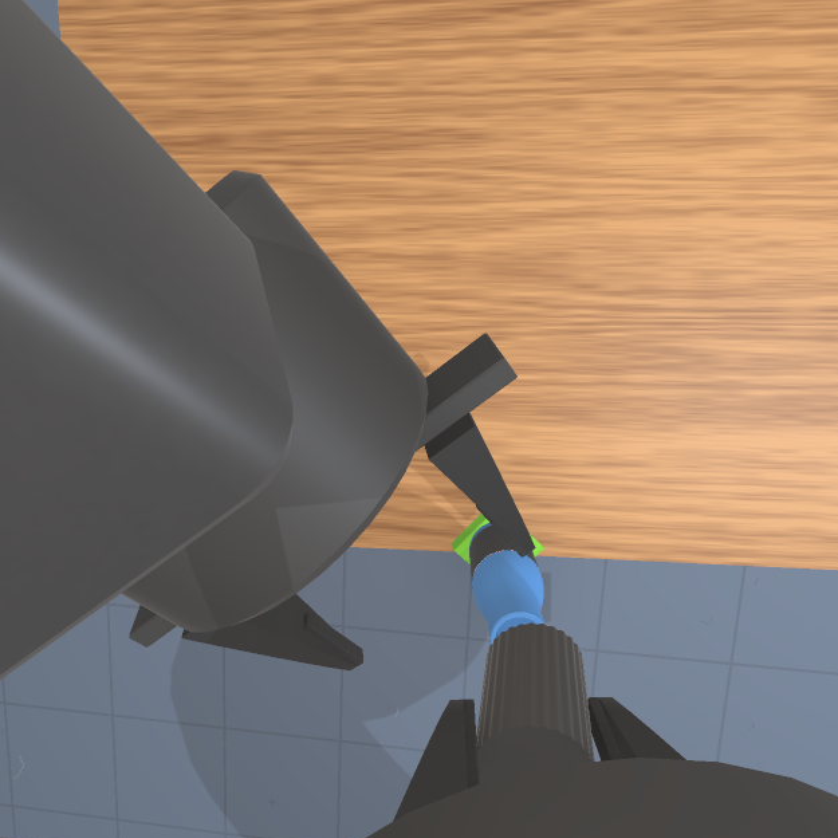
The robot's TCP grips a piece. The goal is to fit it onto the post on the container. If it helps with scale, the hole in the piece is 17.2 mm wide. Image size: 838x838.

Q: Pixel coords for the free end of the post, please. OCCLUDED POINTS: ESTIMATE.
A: (519, 638)
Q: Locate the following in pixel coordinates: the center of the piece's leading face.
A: (534, 663)
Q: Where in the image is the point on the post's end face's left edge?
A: (490, 644)
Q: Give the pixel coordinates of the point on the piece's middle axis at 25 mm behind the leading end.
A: (533, 748)
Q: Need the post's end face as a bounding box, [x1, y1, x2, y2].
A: [490, 612, 547, 663]
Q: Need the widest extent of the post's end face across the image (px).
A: 58 px
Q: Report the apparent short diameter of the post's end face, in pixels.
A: 51 px
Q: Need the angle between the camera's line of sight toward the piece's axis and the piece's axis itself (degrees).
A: 39°
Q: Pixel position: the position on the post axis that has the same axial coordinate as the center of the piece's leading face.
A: (529, 685)
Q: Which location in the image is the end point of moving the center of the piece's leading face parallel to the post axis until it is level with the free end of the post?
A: (523, 618)
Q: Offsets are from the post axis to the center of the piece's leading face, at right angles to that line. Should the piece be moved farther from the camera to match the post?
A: Yes
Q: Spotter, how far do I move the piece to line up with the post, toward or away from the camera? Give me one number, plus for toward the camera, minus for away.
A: -5.7 mm
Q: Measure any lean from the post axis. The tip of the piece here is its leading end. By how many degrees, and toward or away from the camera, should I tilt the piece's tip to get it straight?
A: 5 degrees, away from the camera.
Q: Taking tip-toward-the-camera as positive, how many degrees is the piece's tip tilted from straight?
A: 5 degrees
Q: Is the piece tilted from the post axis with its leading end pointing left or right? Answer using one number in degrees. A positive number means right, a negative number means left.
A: +9
